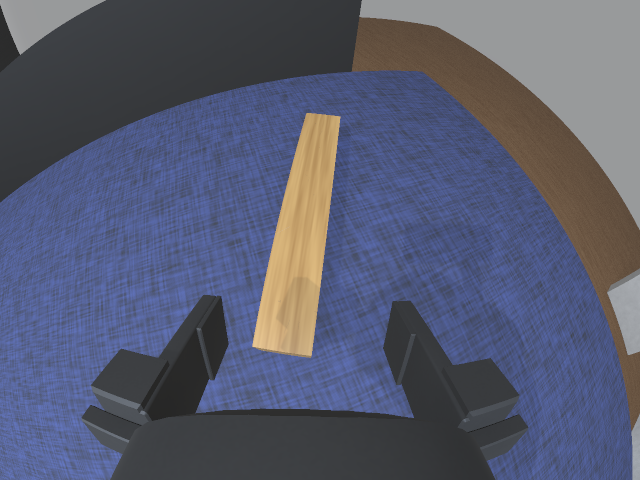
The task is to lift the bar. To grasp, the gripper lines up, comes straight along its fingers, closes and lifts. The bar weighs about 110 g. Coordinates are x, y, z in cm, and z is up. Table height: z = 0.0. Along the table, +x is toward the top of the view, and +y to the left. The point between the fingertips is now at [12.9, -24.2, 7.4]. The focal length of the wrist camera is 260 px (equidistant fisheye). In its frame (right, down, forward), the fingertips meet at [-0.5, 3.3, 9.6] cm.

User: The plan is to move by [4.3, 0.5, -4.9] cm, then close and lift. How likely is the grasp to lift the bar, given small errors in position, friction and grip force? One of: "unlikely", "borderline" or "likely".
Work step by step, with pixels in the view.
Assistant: Open fingertips: [247, 267] and [349, 270]
Their height above the table: 2.4 cm
Way in: clear.
The fingers overlap it by 1.4 cm from their tips.
Width at the pads: 3.4 cm
Once gripped, the pads press on it about 5° from head-on.
Weight: about 110 g
Center of mass: [307, 207]
The pads can hold that.
Answer: likely

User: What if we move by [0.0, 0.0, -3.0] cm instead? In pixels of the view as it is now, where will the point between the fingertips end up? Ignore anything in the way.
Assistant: [306, 335]
